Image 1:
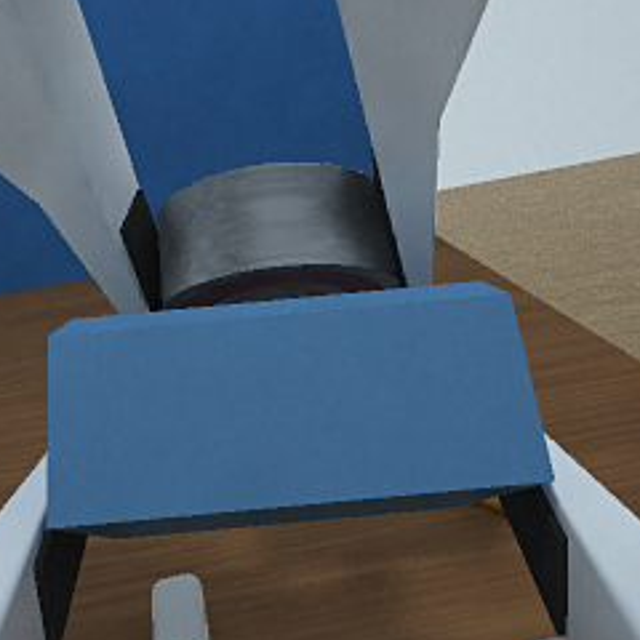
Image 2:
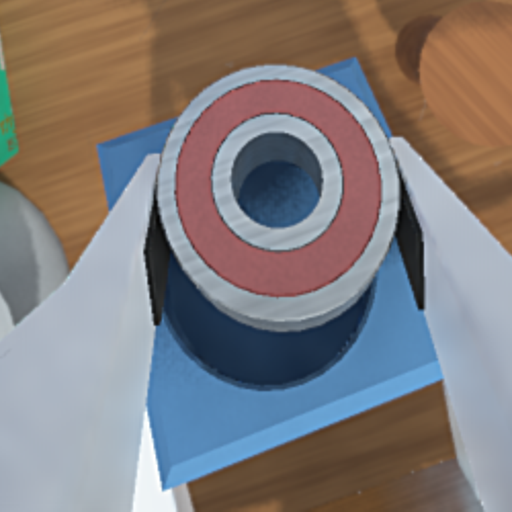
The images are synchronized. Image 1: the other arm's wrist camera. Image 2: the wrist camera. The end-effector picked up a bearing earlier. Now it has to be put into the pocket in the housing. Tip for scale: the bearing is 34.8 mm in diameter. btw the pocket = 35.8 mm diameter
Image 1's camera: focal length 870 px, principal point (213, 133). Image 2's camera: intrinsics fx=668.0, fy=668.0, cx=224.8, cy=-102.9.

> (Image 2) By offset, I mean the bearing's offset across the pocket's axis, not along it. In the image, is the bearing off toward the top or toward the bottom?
Top
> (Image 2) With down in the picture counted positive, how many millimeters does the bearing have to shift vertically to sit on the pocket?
5.8 mm
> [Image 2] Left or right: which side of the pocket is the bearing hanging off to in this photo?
right
